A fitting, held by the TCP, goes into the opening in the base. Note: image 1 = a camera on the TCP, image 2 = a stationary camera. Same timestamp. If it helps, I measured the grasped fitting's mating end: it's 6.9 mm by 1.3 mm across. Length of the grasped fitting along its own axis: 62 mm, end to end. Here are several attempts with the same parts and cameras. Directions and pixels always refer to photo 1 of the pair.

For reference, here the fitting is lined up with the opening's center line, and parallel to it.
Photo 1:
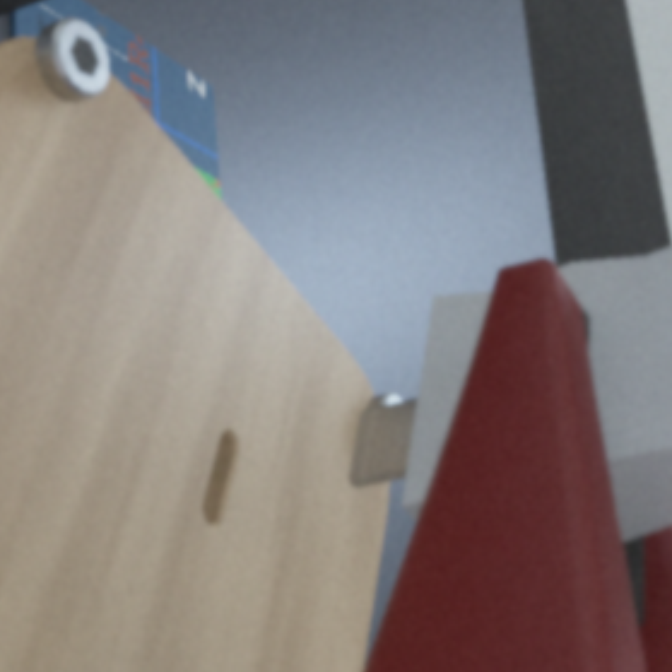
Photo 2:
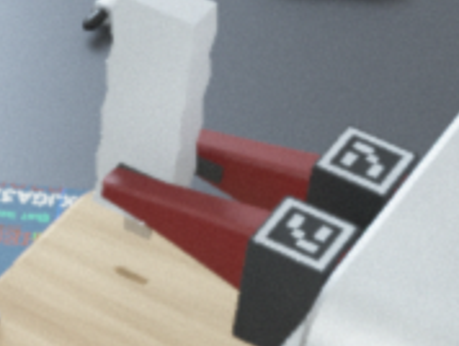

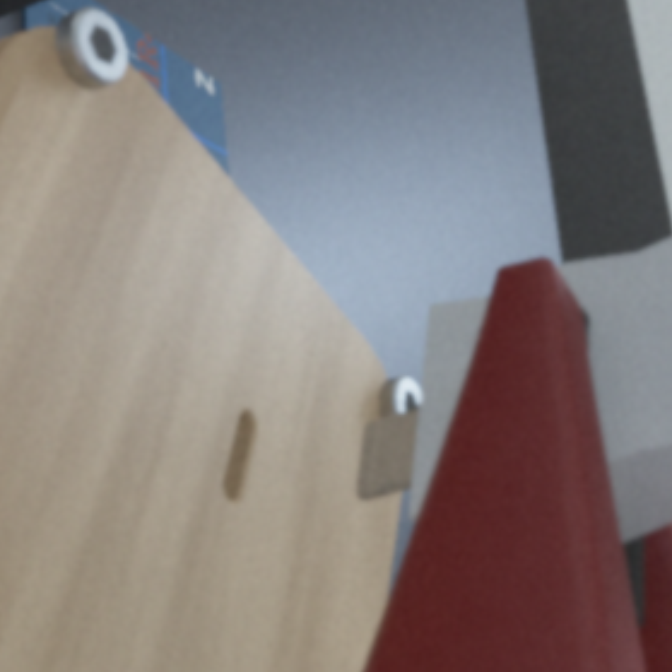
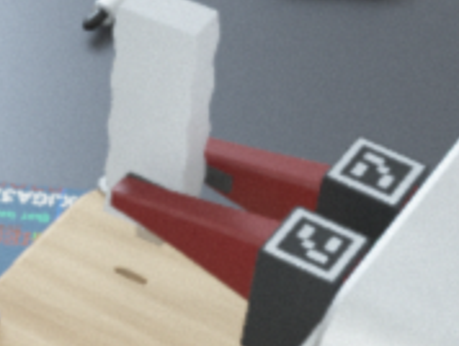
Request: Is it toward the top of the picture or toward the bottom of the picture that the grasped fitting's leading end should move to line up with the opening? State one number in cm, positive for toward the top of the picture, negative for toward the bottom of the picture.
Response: 0.26

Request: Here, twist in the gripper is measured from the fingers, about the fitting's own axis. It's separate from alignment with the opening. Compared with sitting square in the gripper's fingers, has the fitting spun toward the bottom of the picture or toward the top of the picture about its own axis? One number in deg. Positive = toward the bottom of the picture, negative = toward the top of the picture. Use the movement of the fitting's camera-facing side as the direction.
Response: 1.3

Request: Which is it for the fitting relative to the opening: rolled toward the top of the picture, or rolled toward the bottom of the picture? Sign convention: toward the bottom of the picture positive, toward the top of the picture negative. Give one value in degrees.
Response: 1.2

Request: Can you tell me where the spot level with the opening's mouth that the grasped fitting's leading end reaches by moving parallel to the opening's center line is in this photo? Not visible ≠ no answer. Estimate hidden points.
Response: (231, 491)

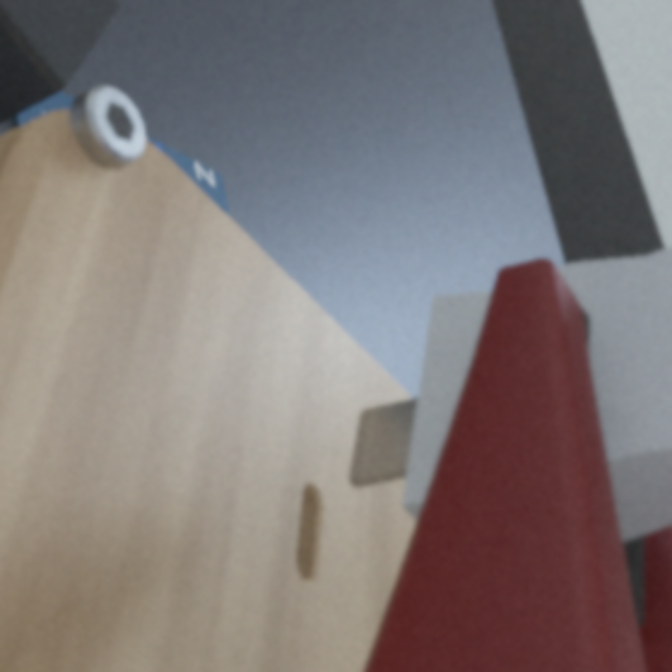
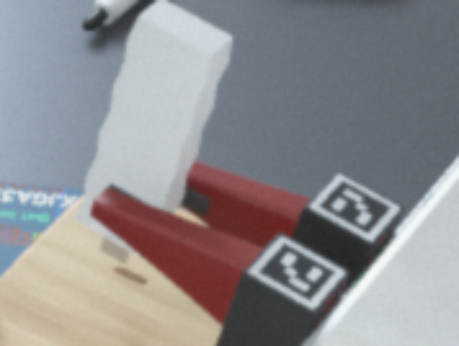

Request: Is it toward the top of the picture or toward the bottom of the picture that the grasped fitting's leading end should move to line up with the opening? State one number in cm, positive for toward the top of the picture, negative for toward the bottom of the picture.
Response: -0.47

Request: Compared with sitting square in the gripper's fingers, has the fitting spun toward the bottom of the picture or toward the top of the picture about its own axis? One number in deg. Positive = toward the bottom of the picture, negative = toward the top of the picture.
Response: 0.0

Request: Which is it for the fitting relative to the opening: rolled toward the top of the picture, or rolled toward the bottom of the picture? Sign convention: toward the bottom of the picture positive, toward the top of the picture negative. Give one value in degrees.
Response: 0.0

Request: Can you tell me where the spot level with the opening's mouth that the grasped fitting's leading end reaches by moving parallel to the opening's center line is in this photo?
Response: (289, 475)

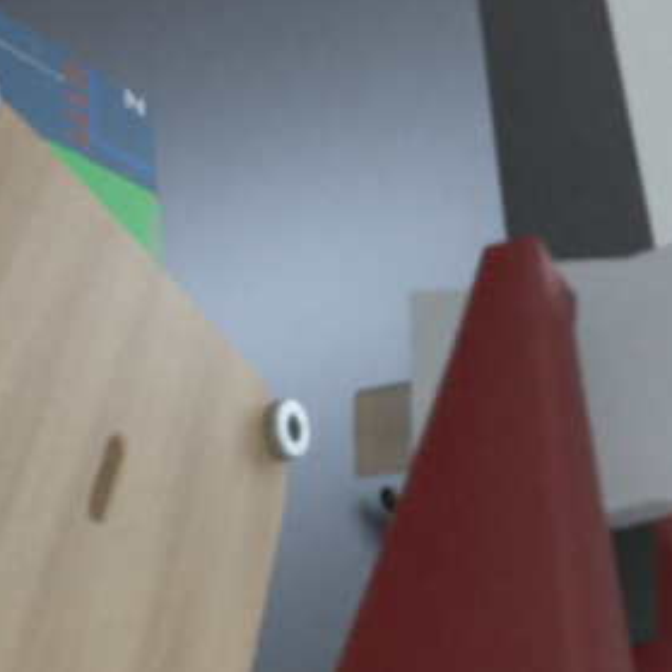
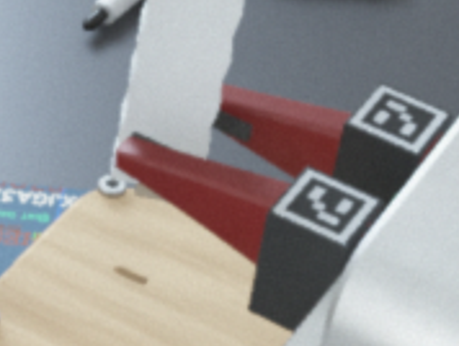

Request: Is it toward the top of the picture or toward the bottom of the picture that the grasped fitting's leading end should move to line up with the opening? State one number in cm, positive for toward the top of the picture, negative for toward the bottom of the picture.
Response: 0.10

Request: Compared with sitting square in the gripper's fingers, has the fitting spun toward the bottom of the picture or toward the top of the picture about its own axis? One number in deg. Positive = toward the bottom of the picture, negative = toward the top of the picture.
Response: 25.7

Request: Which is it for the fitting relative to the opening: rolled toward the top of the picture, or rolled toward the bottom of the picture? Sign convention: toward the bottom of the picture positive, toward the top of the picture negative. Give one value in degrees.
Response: 25.7

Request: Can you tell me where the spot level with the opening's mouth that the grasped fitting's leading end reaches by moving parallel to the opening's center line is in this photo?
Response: (83, 497)

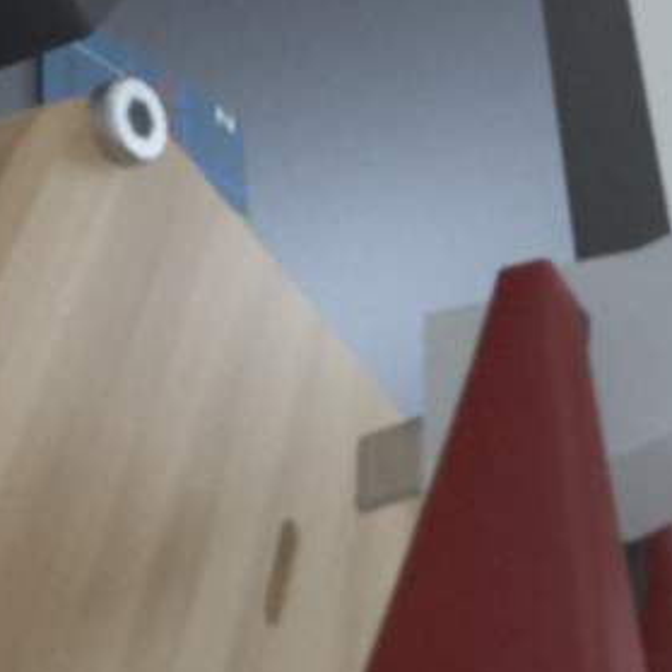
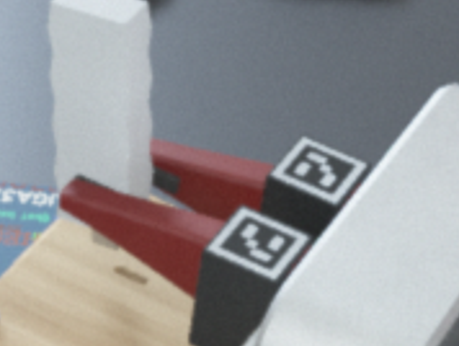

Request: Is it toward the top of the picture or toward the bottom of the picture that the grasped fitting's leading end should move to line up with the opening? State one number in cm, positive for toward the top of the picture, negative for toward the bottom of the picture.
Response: -0.59

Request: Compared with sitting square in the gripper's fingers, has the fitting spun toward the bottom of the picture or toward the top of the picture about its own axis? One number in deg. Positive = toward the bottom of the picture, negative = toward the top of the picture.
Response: 0.0

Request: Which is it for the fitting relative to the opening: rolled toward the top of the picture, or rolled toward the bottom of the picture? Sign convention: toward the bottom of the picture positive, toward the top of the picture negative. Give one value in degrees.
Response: 0.7

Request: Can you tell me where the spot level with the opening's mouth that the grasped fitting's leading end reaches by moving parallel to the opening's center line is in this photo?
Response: (299, 487)
